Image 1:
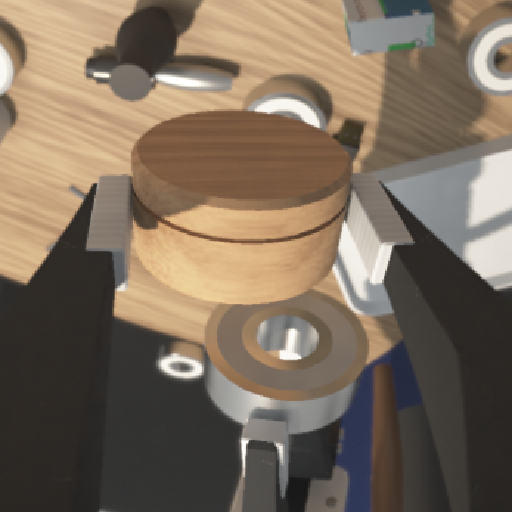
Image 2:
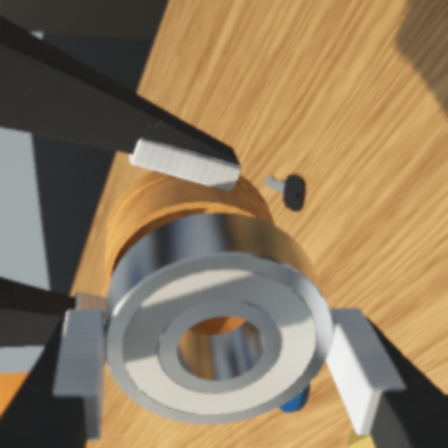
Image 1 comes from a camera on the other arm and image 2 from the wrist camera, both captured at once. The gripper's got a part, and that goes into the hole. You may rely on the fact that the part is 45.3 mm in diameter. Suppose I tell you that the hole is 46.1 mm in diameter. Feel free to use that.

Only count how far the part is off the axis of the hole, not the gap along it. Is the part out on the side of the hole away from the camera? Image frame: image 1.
No

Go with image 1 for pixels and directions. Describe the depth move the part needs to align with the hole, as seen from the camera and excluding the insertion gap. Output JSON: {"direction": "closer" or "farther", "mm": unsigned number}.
{"direction": "farther", "mm": 2}

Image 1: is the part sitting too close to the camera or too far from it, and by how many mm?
too close to the camera, 2 mm

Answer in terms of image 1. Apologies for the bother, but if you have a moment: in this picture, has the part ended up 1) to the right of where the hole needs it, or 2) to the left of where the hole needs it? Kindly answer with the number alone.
1
